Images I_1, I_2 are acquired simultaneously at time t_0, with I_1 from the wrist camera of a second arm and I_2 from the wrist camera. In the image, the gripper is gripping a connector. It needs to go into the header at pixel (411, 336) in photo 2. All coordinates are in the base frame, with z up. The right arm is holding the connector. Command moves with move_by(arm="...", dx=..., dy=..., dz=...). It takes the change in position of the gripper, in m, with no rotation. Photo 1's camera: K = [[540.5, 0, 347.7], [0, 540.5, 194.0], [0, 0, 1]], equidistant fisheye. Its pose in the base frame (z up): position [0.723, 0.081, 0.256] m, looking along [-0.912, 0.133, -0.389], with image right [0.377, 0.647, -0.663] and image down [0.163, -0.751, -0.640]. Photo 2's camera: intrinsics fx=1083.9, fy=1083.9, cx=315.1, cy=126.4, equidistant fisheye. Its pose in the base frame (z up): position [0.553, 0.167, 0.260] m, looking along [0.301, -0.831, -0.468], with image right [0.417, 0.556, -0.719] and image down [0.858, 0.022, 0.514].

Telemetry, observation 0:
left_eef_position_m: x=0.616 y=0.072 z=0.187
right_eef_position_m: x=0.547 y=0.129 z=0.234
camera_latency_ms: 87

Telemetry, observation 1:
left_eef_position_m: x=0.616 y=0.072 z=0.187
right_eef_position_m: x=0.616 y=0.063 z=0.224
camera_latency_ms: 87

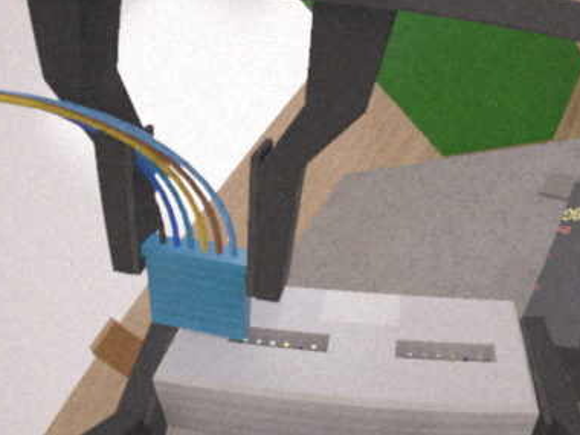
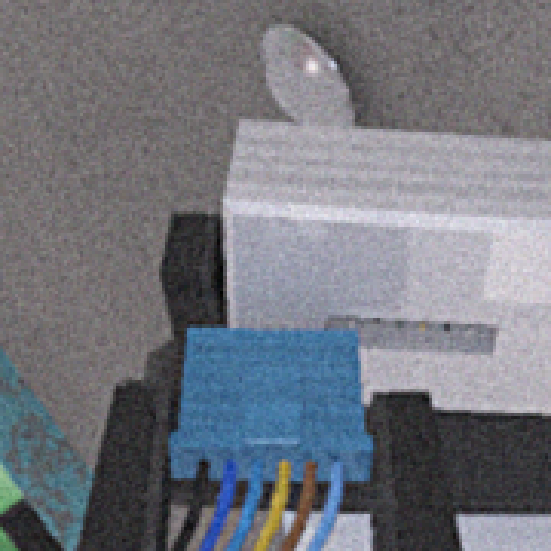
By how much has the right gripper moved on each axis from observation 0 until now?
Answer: x=0.069 y=-0.066 z=-0.010
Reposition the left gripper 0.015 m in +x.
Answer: move_by(arm="left", dx=0.015, dy=0.000, dz=0.000)
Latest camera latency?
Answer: 87 ms
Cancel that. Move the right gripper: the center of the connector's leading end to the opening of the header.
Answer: move_by(arm="right", dx=0.007, dy=0.009, dz=-0.013)
